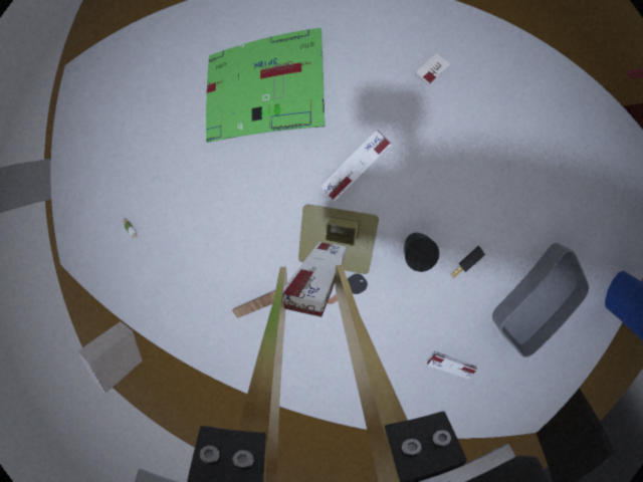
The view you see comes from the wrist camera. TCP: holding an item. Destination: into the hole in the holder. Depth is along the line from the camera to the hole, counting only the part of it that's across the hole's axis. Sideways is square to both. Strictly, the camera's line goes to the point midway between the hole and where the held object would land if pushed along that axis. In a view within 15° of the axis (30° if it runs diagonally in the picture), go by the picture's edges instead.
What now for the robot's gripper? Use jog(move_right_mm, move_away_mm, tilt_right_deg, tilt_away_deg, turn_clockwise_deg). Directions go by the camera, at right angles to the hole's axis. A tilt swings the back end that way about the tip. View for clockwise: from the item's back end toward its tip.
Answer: jog(0.1, -0.1, 0, 0, 0)
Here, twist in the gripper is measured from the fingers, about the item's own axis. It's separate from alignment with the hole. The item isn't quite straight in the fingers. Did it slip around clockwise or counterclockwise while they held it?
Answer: It slipped around clockwise, 7 degrees.
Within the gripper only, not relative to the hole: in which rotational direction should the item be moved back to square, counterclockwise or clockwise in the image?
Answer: Counterclockwise
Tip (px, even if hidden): (331, 249)
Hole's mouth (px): (340, 234)
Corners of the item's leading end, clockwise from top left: (320, 242), (344, 247), (343, 256), (319, 252)
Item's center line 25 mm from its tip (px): (325, 261)
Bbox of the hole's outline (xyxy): [325, 224, 355, 244]
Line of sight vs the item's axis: 20 deg
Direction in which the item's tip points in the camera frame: [0.21, -0.27, 0.94]
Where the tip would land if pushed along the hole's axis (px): (340, 234)
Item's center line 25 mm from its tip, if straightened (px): (325, 261)
